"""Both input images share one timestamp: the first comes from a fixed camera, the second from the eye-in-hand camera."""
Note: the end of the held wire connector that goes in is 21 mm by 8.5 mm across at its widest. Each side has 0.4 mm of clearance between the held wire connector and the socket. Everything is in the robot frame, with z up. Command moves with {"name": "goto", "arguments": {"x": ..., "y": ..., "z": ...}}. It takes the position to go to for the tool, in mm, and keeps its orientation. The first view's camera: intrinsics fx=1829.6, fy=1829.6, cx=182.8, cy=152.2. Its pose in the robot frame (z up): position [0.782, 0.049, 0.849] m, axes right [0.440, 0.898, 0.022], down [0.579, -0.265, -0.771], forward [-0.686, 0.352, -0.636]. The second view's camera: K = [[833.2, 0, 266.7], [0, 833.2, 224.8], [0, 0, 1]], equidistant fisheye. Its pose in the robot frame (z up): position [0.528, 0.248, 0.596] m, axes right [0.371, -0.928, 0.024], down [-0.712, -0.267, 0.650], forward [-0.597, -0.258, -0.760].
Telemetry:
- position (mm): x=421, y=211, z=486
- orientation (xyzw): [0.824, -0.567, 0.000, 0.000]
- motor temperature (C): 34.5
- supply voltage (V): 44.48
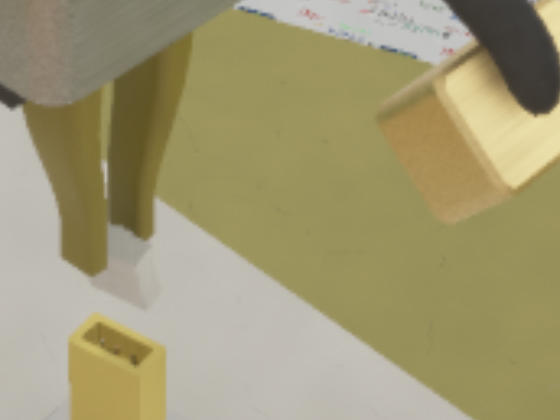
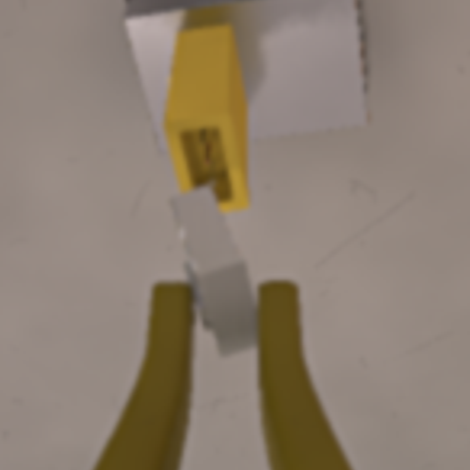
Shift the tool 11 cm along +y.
{"name": "goto", "arguments": {"x": 421, "y": 321, "z": 486}}
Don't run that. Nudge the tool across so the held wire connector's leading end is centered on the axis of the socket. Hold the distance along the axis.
{"name": "goto", "arguments": {"x": 418, "y": 209, "z": 486}}
